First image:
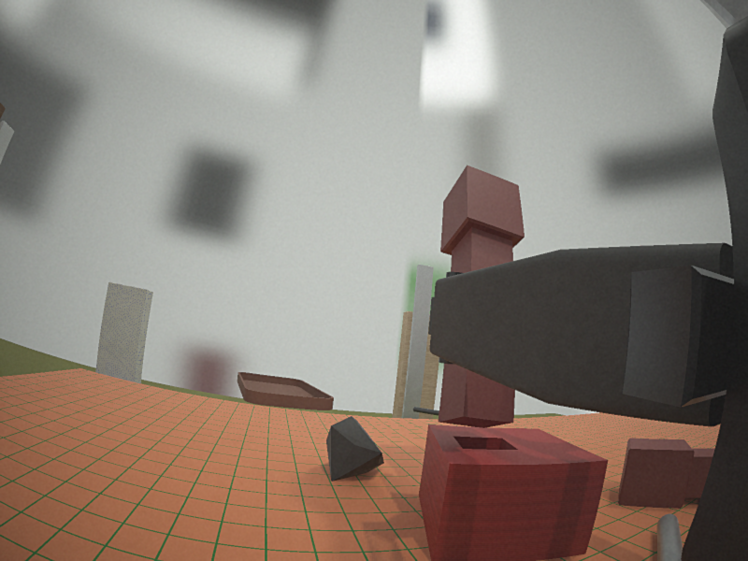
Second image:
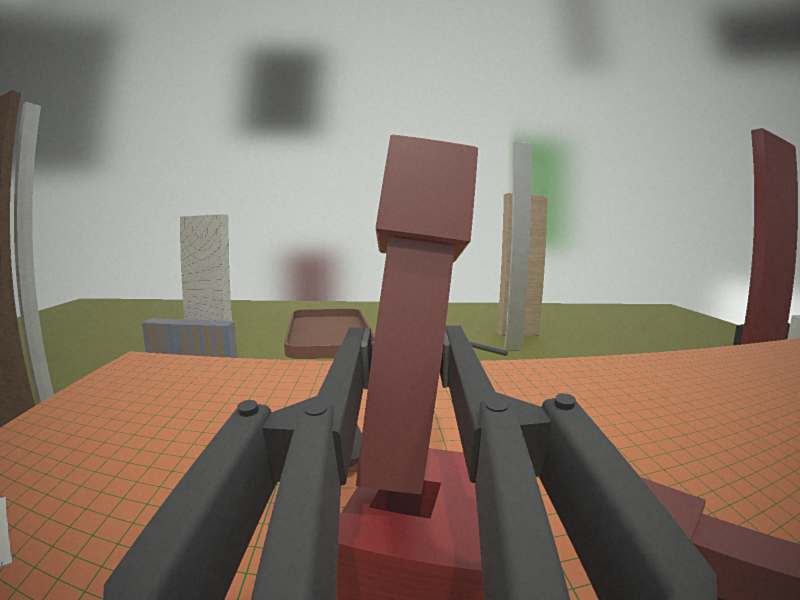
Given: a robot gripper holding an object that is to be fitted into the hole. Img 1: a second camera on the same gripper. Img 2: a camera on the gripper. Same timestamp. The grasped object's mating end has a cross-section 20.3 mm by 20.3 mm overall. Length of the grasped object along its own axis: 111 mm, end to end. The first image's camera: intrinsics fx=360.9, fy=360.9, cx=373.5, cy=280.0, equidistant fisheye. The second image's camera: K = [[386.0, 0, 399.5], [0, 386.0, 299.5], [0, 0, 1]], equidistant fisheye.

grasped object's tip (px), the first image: (474, 422)
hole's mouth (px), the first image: (484, 442)
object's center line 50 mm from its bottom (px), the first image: (481, 299)
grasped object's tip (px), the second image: (388, 479)
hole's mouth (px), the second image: (406, 495)
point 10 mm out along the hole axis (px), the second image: (407, 472)
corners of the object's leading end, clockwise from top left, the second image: (360, 465), (417, 472), (421, 494), (355, 486)
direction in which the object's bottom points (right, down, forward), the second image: [-0.13, 0.99, -0.11]
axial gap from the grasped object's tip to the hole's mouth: 8 mm
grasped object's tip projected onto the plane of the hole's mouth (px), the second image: (388, 498)
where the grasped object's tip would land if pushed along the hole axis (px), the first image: (471, 444)
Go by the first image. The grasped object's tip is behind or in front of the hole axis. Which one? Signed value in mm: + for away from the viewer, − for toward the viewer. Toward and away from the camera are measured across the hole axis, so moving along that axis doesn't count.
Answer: -5
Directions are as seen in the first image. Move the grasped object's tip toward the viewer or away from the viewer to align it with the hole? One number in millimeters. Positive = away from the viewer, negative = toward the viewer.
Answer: 5
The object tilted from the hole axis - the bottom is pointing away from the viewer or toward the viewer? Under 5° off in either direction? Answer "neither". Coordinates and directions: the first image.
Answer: toward
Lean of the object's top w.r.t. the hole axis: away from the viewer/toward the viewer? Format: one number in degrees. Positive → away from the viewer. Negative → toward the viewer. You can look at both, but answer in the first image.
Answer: 17.4
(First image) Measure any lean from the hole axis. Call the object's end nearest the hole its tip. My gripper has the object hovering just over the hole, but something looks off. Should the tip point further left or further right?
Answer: Further left.
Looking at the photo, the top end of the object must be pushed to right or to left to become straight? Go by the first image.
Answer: right
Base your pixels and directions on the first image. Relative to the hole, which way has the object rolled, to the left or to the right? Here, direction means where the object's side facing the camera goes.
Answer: right
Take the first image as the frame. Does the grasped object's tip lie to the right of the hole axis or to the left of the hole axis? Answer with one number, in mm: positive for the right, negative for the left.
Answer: -4
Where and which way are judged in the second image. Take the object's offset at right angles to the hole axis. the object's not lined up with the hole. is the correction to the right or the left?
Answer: to the right
